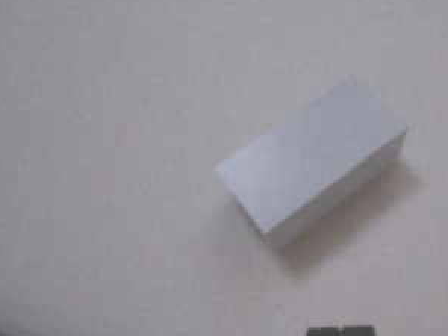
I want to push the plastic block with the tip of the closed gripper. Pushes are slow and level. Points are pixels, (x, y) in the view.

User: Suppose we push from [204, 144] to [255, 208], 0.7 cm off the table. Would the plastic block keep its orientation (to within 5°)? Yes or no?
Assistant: No

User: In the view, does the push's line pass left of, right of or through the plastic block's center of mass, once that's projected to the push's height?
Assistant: Left of it

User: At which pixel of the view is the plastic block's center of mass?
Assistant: [314, 162]

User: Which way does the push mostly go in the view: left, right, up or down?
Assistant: down
